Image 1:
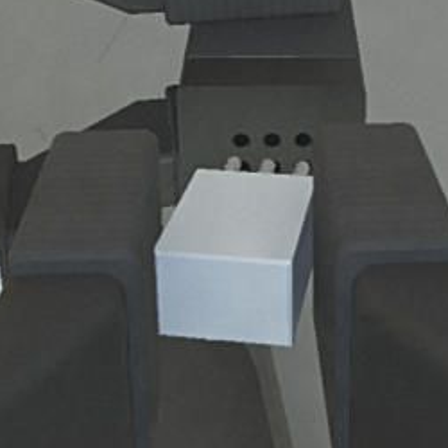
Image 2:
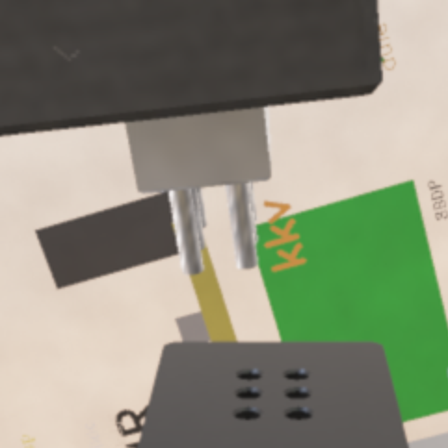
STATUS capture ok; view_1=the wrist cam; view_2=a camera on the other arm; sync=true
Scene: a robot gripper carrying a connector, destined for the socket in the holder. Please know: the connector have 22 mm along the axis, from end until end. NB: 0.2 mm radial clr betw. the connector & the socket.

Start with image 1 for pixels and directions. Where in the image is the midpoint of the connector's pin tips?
[268, 180]
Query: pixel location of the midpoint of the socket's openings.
[272, 155]
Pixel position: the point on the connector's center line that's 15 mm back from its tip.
[239, 255]
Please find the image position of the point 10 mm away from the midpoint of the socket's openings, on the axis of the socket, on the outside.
[271, 204]
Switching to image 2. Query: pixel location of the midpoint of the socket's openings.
[273, 393]
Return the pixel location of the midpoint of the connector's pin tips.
[221, 244]
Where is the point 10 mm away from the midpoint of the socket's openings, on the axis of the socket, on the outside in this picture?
[273, 257]
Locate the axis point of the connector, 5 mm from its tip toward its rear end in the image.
[211, 173]
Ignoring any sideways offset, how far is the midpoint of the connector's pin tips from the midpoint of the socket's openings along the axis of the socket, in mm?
11.0 mm
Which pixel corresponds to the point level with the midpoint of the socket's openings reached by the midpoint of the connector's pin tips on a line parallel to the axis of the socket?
[224, 394]
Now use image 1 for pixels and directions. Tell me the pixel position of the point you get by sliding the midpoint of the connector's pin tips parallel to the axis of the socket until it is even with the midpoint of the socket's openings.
[269, 127]
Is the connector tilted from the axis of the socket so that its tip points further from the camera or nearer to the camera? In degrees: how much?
6° further
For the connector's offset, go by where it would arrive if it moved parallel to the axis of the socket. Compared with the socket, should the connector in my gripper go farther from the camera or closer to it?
It should go farther from the camera.
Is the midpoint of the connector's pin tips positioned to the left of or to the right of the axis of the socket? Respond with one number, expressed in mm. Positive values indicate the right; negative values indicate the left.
-0.3
